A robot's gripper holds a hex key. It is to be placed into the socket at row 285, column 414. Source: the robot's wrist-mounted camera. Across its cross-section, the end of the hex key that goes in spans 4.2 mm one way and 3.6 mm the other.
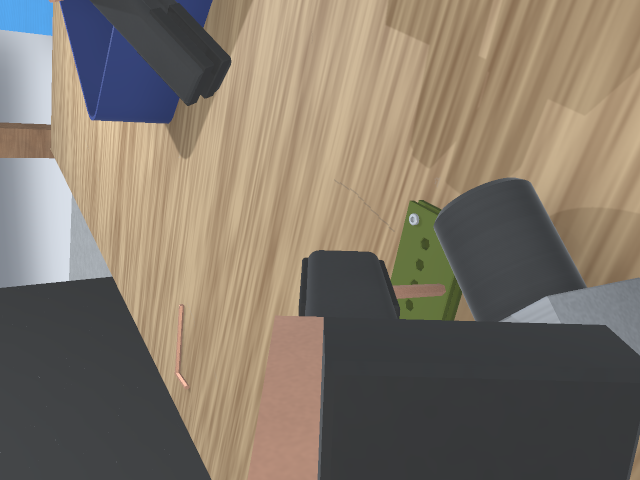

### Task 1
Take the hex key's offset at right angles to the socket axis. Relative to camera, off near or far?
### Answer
Near

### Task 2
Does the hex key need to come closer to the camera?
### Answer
No.

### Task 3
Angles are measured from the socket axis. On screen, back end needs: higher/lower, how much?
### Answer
Lower, 3°

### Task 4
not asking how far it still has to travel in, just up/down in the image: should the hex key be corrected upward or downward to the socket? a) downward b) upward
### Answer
b

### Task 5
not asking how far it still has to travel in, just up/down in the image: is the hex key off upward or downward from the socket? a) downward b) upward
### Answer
a

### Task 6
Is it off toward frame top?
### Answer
No

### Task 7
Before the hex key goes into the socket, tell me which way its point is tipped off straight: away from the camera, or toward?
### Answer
Away
